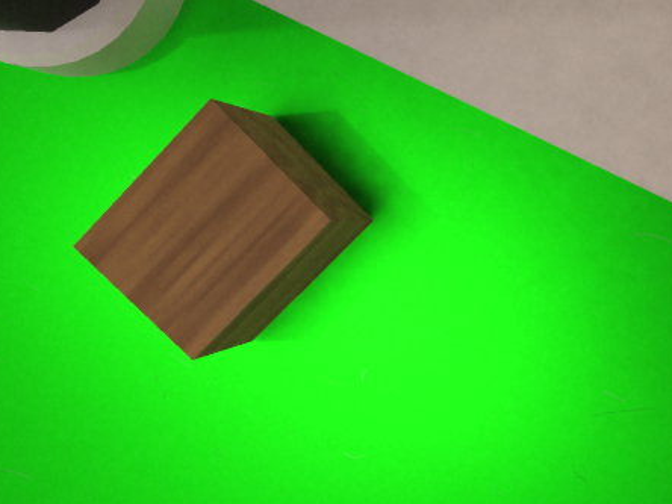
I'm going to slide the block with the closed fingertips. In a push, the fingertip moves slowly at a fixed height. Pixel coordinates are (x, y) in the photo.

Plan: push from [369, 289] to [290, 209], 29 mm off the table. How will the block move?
It slides, and turns counterclockwise by about 25° (seen from above).
